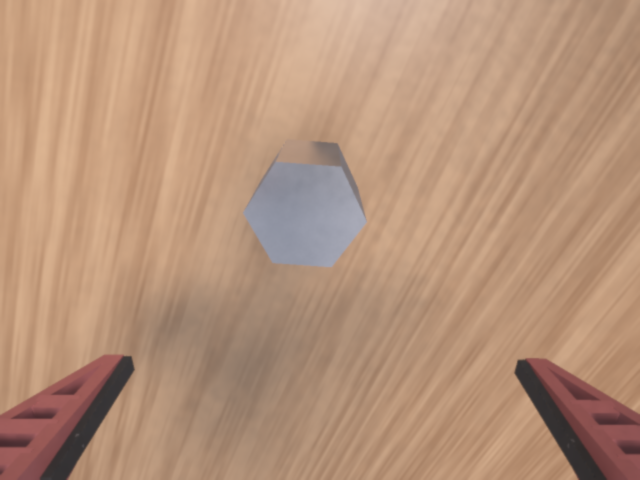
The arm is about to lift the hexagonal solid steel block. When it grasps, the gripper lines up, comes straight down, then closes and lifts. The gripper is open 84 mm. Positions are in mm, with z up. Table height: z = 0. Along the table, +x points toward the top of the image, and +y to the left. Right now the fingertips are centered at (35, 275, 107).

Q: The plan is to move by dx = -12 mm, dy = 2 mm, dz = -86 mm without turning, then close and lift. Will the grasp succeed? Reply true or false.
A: false

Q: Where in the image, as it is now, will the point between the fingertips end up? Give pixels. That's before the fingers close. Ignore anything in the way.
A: (319, 248)

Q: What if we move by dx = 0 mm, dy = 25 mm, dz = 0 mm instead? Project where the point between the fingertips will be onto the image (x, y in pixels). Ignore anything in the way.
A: (211, 362)

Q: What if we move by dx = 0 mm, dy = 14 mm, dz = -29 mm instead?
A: (274, 291)

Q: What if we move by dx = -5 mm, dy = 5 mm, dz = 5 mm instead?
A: (301, 396)

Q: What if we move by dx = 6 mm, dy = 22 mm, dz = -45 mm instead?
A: (256, 250)
